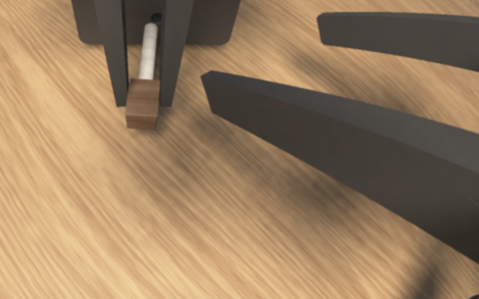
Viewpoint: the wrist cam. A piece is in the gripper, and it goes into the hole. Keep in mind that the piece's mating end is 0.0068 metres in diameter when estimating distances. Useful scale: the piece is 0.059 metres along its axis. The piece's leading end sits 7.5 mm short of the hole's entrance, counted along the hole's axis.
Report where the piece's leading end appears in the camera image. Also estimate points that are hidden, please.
(151, 26)

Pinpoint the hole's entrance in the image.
(157, 18)

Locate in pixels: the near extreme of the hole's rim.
(157, 13)

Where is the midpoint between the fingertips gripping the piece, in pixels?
(143, 95)

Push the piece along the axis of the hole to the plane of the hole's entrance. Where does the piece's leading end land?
(151, 17)

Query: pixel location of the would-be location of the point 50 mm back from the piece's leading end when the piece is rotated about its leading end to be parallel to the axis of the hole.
(152, 104)

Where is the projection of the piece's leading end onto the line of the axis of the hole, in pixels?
(157, 27)

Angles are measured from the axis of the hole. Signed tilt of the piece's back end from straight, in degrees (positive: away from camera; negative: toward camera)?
+2°

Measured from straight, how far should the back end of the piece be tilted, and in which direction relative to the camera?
2°, toward the camera

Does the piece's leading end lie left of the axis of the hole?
yes

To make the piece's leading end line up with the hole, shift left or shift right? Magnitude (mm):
right, 3.5 mm
